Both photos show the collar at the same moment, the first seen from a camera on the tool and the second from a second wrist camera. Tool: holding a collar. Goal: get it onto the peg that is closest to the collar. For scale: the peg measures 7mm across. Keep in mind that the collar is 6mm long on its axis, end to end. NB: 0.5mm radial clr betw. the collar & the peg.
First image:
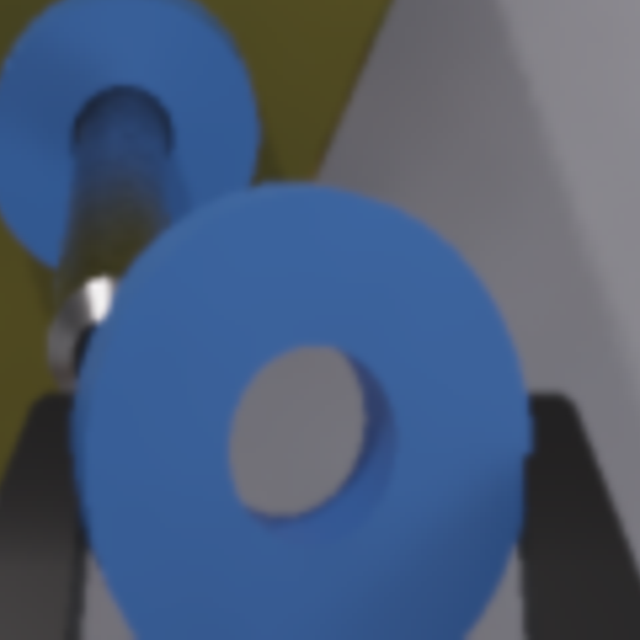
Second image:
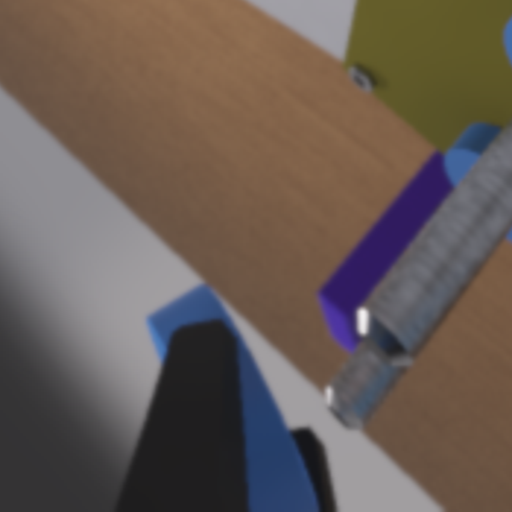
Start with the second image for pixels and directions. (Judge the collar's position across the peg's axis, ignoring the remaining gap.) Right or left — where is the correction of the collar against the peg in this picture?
Right
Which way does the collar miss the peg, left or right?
left
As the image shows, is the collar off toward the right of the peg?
No
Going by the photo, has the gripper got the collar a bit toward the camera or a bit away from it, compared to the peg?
A bit toward the camera, 7.1 mm.
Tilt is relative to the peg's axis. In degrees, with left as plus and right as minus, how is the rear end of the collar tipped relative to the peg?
+16.4°
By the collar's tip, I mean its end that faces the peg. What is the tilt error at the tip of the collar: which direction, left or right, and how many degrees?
Right, 16.4°
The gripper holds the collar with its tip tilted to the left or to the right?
The tip is tilted to the right.
